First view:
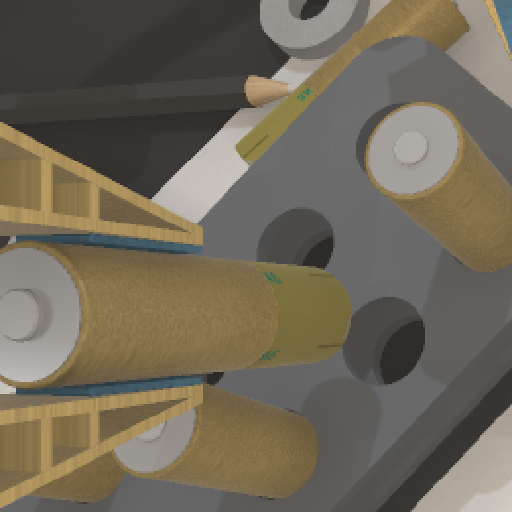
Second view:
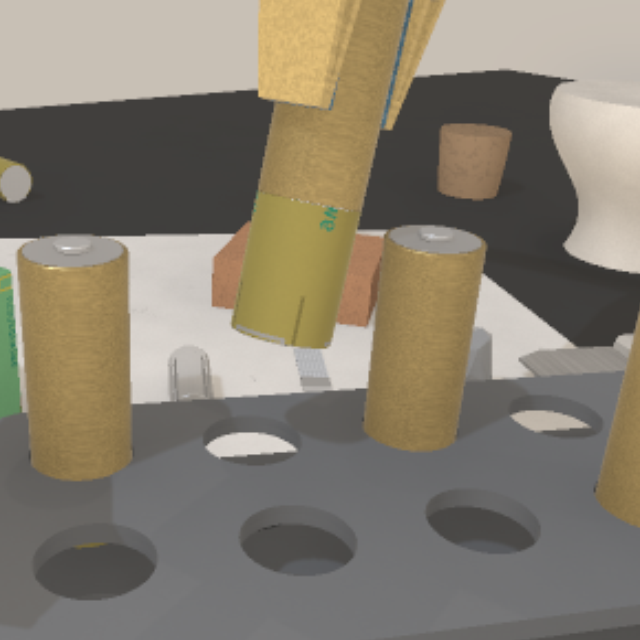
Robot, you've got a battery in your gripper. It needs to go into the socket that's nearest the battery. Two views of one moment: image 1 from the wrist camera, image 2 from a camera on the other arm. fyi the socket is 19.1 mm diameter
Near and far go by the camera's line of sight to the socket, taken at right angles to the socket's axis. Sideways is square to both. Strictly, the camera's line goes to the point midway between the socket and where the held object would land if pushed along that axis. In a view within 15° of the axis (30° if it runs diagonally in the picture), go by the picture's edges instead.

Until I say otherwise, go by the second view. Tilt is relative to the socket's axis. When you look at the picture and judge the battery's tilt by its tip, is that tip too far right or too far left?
The tip is too far left.
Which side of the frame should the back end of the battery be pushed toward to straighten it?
Left
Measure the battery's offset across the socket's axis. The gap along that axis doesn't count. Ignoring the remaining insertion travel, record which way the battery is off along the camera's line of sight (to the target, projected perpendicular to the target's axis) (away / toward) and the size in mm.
Toward, 2.0 mm
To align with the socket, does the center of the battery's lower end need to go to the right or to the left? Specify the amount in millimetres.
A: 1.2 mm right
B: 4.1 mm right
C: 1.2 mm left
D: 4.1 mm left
D
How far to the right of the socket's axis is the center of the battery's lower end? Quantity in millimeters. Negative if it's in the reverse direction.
4.1
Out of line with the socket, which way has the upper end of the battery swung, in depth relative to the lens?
Away from the lens
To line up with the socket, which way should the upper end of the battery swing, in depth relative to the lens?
Toward the lens
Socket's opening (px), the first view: (383,340)
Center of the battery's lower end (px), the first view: (308,315)
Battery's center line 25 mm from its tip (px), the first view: (226,315)
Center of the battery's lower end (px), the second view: (280,336)
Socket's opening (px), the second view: (252,439)
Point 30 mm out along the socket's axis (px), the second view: (259,292)
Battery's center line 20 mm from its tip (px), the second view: (303,225)
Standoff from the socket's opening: 22.6 mm
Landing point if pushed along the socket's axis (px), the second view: (273,445)
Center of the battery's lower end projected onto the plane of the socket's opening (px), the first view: (363,343)
